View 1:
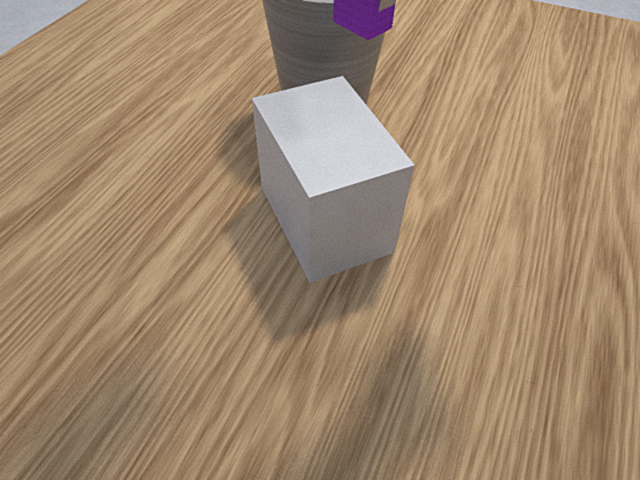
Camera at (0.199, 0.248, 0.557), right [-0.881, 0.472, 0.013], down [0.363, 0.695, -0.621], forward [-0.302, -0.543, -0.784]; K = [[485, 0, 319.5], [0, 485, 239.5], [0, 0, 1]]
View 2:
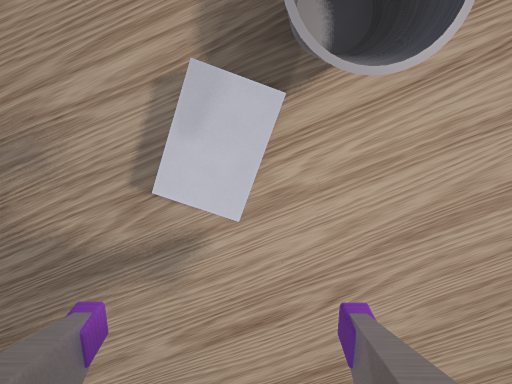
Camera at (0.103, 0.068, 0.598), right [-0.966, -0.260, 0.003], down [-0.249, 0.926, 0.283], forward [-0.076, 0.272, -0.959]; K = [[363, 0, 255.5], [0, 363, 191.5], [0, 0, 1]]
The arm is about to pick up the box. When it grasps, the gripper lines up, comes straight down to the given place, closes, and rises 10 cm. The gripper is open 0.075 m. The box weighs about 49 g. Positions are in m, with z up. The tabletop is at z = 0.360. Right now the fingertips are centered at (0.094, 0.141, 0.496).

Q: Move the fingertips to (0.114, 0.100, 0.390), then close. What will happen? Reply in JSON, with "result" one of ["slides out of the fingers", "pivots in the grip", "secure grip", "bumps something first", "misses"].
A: {"result": "secure grip"}

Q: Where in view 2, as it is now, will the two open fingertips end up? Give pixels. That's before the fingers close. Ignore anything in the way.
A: (155, 135) and (286, 136)

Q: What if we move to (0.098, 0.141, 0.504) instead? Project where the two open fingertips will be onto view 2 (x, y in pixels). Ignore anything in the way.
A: (83, 330) and (330, 331)

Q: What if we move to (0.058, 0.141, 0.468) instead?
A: (221, 295) and (406, 295)

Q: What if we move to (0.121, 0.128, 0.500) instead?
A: (20, 269) and (270, 270)

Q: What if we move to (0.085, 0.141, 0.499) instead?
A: (132, 329) and (367, 329)
